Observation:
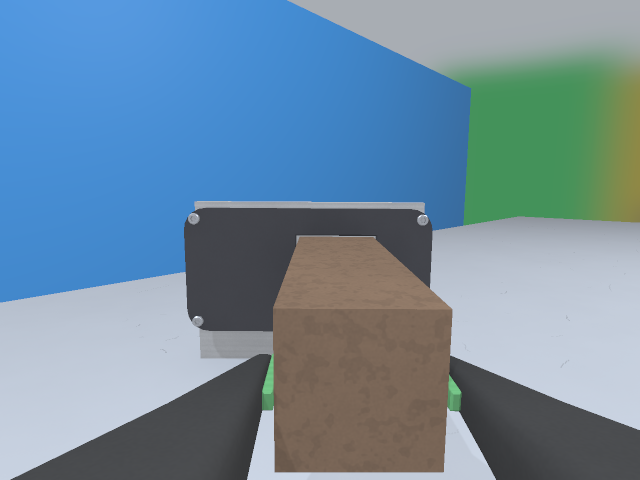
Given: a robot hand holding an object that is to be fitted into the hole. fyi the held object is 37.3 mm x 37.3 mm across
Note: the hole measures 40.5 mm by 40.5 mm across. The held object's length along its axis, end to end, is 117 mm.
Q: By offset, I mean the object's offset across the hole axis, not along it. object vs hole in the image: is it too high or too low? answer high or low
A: high

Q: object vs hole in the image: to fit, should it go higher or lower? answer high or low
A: low

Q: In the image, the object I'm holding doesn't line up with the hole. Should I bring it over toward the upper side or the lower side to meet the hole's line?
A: lower
